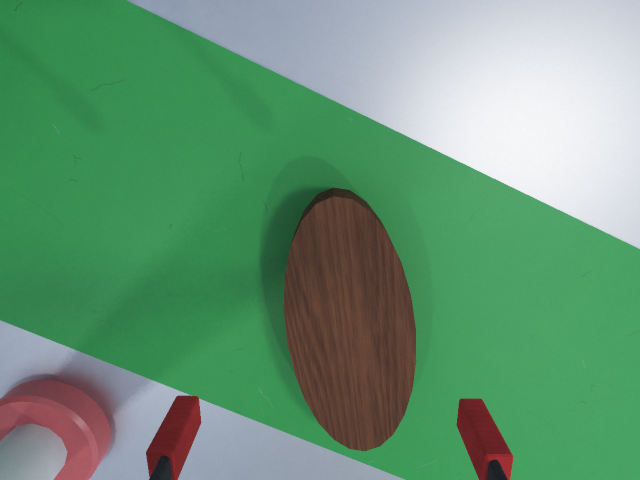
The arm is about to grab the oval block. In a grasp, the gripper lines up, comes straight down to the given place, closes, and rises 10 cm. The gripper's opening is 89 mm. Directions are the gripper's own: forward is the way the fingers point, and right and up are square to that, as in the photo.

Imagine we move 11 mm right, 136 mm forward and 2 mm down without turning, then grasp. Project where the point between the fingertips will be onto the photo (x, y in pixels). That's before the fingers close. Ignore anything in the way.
(344, 276)

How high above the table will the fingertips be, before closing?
12 mm

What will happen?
It's held firmly, and lifts cleanly.
